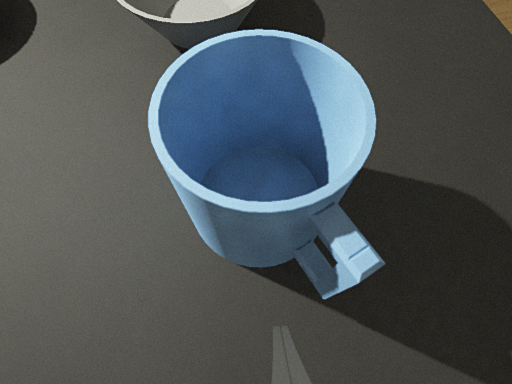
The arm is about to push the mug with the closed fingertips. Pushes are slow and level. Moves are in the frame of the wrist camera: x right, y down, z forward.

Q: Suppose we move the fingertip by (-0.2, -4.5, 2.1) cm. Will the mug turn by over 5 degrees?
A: No.
